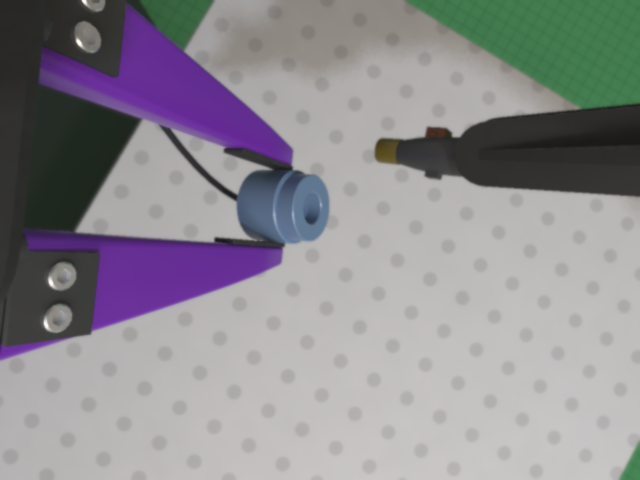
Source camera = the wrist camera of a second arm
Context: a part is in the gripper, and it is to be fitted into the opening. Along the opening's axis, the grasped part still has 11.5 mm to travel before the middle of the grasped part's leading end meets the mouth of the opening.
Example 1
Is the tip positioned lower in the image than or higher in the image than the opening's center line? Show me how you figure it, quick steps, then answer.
Tip at (380, 150), opening at (312, 208)
Gap along the axis ≈ 11.5 mm
Pushed straight in, it lands at (353, 150)
Its miss has a component of 57.8 px toward the top of the picture
Scale that way ≈ 2.7 px/mm
Offset = 57.8 / 2.7 = 21.4 mm
=> higher
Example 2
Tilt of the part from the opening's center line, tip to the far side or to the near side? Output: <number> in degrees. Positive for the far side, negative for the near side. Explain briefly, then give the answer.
If it were straight, the part would be seen about 65° from end-on
It's seen about 62° from end-on
Its rear end leans 65 - 62 = 3° to the near side, so its tip points to the far side
=> 3
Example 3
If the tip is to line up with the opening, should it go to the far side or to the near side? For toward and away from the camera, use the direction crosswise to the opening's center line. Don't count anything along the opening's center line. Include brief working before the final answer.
Tip at (380, 150), opening at (312, 208)
Gap along the axis ≈ 11.5 mm
Pushed straight in, it lands at (353, 150)
Its miss has a component of 39.7 px to the far side
Scale that way ≈ 1.36 px/mm
Offset = 39.7 / 1.36 = 29.2 mm
=> near side
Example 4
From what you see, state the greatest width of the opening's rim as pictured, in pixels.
31
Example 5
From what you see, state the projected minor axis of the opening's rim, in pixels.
17
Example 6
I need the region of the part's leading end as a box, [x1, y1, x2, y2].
[374, 138, 385, 162]
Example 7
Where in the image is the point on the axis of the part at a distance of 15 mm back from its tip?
(416, 153)
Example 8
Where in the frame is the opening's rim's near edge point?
(303, 209)
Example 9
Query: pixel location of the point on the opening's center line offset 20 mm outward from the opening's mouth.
(363, 211)
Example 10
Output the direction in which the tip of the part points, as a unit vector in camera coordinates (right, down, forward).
[-0.81, -0.19, 0.56]
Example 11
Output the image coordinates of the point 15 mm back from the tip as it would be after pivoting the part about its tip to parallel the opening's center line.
(417, 149)
